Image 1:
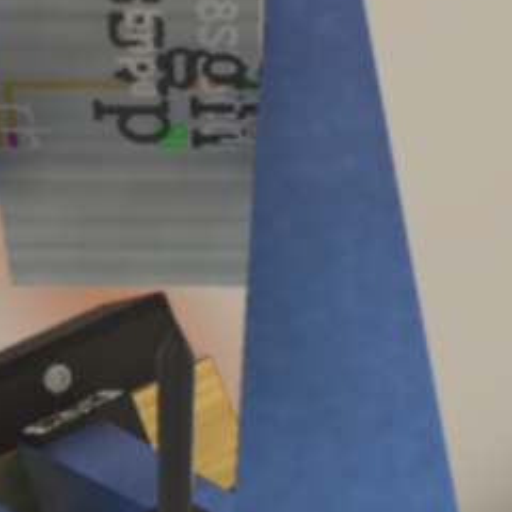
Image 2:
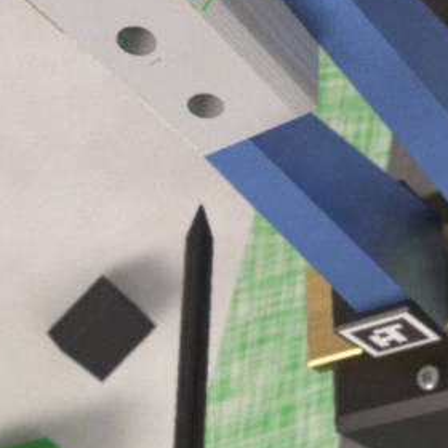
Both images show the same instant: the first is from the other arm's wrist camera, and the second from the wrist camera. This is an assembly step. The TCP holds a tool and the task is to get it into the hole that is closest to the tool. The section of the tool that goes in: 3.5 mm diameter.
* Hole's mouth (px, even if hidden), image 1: (168, 207)
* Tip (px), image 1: (176, 325)
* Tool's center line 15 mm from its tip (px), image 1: (175, 418)
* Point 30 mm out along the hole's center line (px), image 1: (183, 432)
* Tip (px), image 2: (201, 205)
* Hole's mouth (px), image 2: (205, 106)
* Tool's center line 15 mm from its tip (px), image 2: (196, 307)
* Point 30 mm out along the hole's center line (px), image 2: (196, 316)
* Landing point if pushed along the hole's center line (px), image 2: (205, 106)
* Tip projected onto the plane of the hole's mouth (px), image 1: (168, 207)
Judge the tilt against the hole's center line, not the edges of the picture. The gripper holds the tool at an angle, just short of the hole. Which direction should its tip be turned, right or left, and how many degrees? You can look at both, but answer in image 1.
Left, 3 degrees
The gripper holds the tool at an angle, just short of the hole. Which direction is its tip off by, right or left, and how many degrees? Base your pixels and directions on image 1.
Right, 3 degrees
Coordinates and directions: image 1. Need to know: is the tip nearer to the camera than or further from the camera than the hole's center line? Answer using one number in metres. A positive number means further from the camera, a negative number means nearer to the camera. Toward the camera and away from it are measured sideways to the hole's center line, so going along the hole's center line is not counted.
0.000
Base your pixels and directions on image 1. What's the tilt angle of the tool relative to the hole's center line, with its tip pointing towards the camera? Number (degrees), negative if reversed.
5
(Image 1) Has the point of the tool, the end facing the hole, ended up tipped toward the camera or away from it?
Toward the camera
